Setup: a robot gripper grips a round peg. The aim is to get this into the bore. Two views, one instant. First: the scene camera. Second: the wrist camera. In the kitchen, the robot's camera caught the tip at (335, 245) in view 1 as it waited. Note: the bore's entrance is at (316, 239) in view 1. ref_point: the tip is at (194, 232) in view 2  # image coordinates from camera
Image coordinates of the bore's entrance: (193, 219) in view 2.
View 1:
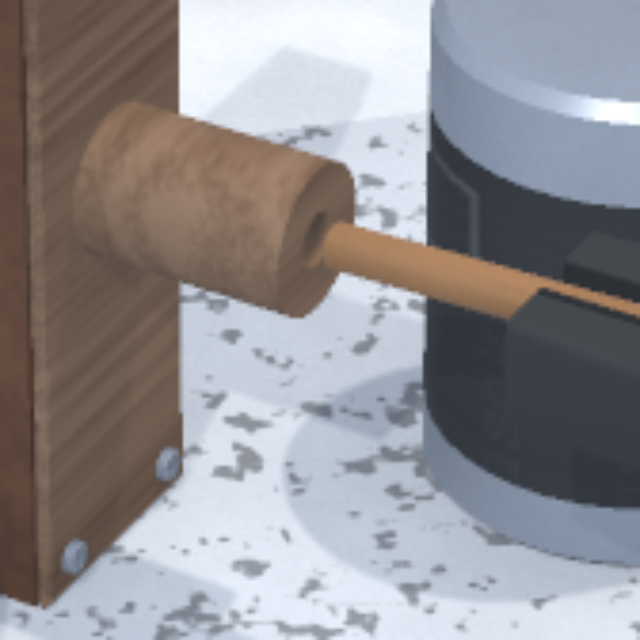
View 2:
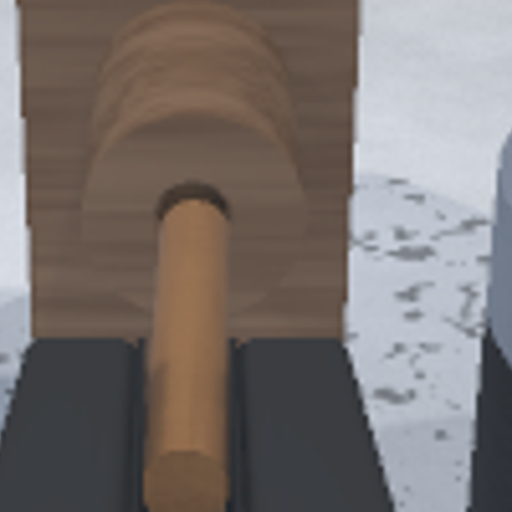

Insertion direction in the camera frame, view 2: [0.00, -0.52, 0.85]
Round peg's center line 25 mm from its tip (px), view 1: (511, 294)
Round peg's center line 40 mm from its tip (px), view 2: (186, 452)
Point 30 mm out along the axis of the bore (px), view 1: (530, 305)
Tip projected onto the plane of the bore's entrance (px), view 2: (194, 219)
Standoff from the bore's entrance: 2.6 mm
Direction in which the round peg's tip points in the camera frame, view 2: [0.02, -0.48, 0.88]
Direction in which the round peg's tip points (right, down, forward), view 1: [-0.84, -0.18, 0.51]
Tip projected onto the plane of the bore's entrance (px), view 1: (317, 239)
